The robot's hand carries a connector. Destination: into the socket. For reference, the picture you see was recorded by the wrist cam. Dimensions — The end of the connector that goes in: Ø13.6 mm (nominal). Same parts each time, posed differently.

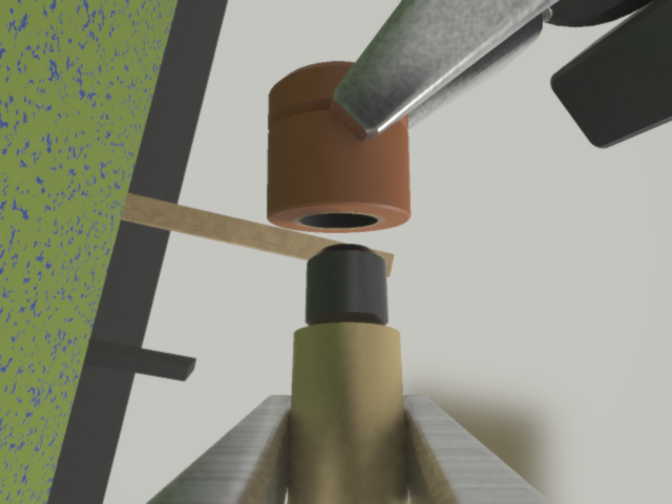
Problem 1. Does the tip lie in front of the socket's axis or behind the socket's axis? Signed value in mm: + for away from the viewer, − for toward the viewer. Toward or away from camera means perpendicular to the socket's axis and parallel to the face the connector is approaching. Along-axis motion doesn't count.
-1.3
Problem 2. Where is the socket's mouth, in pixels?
(338, 221)
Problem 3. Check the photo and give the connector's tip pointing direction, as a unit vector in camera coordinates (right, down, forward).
[0.00, -0.93, 0.38]
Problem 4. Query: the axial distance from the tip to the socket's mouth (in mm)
6.1 mm

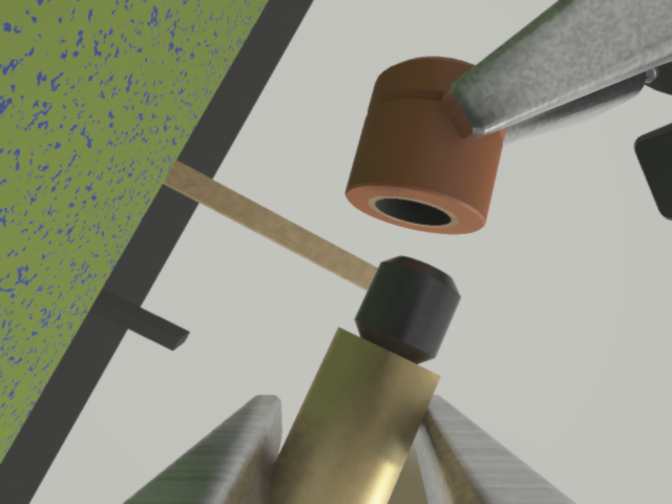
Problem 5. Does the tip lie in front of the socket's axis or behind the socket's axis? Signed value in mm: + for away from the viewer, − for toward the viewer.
-7.6
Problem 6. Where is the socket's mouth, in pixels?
(412, 212)
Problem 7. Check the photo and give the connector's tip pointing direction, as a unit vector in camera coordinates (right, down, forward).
[0.43, -0.89, 0.14]
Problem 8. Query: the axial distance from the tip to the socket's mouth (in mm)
10.8 mm

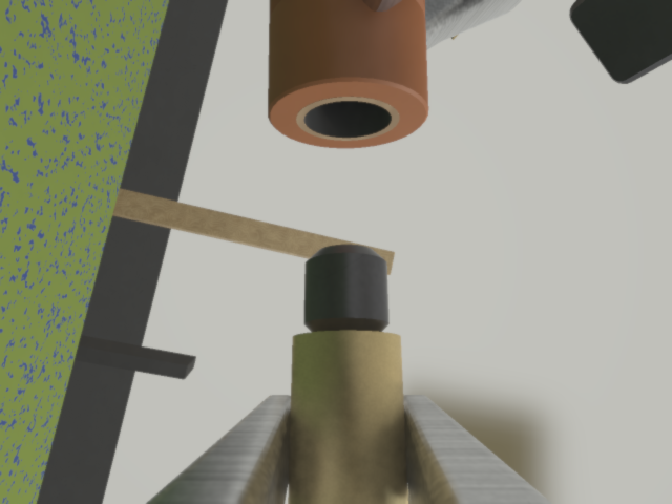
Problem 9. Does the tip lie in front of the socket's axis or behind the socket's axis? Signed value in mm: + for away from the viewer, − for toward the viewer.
+6.3
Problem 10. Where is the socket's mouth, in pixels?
(347, 120)
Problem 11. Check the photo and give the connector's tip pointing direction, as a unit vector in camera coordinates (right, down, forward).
[0.00, -0.95, 0.30]
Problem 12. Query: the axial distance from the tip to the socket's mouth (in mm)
20.5 mm

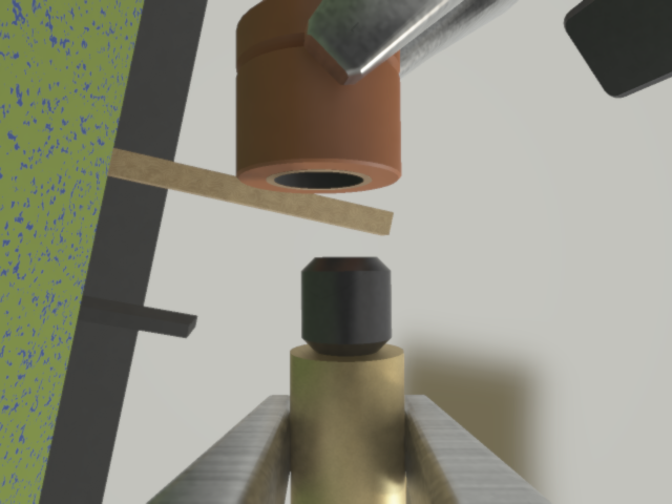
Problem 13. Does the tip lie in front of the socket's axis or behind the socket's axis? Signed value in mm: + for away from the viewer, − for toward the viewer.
-1.5
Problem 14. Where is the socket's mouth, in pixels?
(319, 180)
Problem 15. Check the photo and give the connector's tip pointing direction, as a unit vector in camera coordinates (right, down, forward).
[-0.01, -1.00, 0.04]
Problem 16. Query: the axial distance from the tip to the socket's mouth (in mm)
12.0 mm

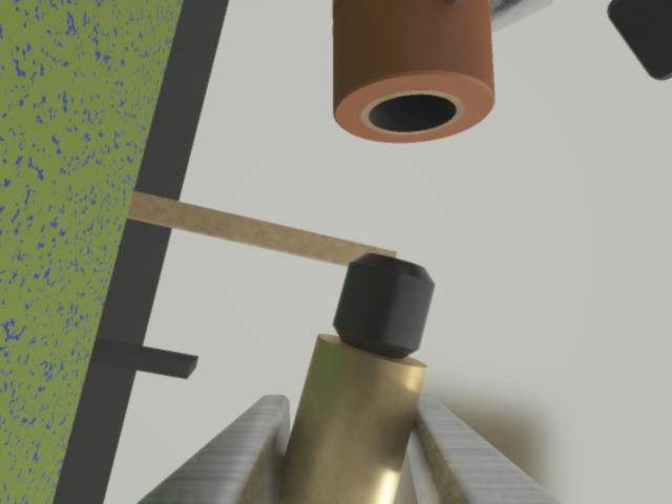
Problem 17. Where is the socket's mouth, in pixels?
(411, 114)
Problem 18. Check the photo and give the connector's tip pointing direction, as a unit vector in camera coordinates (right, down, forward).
[0.26, -0.96, 0.08]
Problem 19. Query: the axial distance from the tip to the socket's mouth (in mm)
23.6 mm

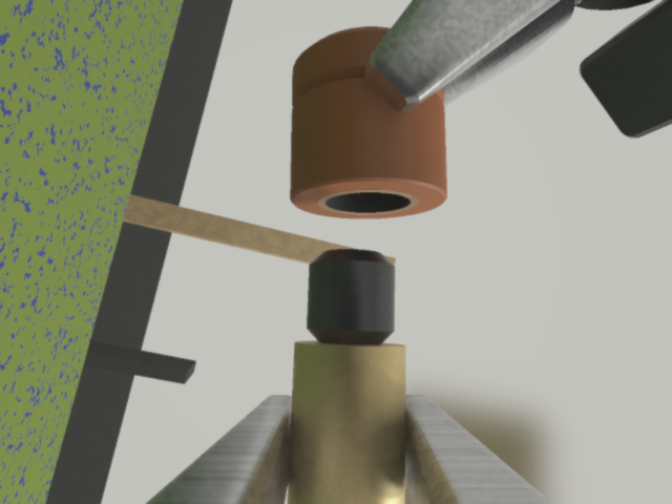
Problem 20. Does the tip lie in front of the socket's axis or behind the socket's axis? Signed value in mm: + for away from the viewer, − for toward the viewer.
-1.2
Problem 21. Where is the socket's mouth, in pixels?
(367, 203)
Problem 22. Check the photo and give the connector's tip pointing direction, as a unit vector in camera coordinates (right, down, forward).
[0.03, -0.99, 0.16]
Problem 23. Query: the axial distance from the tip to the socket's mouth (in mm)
8.5 mm

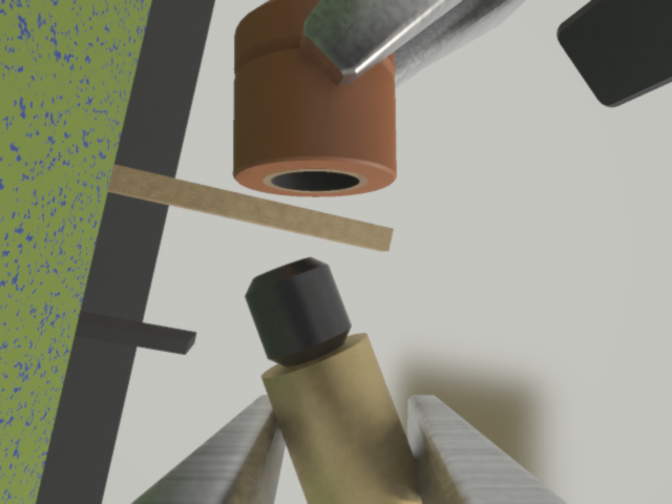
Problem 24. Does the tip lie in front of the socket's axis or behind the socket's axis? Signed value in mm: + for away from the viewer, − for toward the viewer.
-0.7
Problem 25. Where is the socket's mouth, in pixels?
(315, 181)
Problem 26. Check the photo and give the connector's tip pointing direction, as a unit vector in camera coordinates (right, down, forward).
[-0.36, -0.93, 0.06]
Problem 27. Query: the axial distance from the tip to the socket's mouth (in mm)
13.6 mm

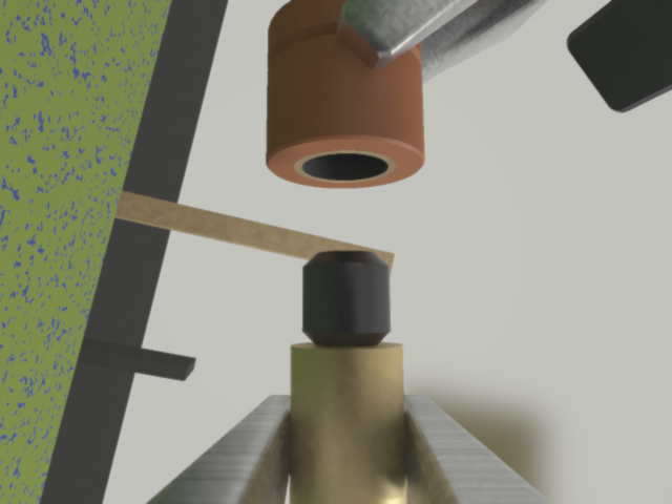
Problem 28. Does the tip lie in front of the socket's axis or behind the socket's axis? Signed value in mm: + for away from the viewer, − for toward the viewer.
0.0
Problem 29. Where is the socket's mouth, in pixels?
(345, 168)
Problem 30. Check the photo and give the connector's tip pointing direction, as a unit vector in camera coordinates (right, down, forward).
[-0.01, -0.99, 0.13]
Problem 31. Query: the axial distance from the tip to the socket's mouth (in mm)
14.1 mm
